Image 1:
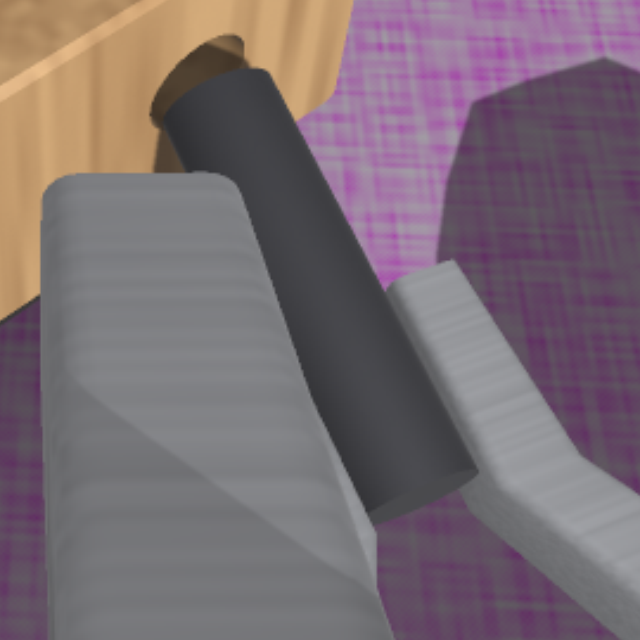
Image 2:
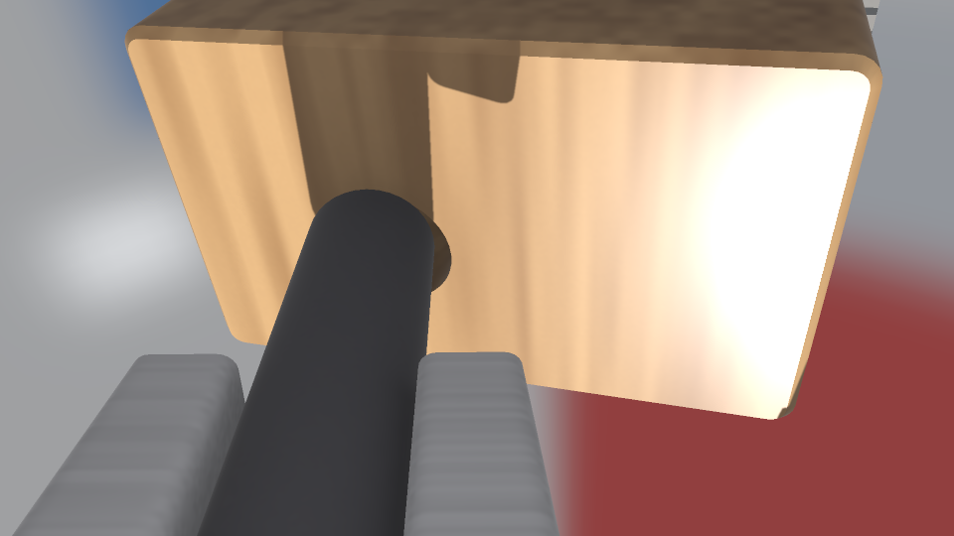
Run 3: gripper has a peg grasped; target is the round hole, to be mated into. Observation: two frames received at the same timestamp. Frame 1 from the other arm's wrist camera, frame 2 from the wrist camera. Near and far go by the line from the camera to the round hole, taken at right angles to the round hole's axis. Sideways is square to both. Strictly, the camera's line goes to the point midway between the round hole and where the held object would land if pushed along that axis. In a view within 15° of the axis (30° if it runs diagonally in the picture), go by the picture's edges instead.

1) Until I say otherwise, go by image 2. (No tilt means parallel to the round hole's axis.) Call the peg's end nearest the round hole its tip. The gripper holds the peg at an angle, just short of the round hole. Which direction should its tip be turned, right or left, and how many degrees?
Right, 9 degrees

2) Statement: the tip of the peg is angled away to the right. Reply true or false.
false

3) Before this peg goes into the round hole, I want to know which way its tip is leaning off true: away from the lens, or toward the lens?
Away from the lens
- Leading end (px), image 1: (217, 101)
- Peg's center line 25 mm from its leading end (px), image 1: (304, 275)
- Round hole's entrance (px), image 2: (390, 248)

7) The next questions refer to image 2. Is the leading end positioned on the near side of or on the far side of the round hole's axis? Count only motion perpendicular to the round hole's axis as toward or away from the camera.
Near side

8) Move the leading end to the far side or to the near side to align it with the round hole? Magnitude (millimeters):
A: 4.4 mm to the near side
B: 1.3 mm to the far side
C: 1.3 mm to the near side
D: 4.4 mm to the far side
B

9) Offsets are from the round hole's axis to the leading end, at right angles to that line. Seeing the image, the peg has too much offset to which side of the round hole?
The left

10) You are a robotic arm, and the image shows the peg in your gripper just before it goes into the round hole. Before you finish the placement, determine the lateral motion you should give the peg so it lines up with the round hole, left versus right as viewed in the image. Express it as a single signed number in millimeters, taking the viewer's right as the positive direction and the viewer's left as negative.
+2.1 mm
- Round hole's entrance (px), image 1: (197, 82)
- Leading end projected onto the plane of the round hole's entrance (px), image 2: (379, 233)
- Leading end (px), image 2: (371, 246)
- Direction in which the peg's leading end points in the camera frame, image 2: [0.00, -0.51, 0.86]
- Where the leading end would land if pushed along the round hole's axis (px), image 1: (203, 88)
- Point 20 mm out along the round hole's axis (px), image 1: (307, 188)
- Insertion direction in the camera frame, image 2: [0.26, -0.63, 0.74]
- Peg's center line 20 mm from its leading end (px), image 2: (349, 346)
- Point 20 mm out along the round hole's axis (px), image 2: (326, 364)

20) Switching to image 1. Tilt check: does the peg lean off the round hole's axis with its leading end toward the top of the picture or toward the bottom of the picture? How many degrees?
18 degrees up

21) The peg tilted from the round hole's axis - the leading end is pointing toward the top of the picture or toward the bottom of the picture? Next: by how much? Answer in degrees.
18 degrees up
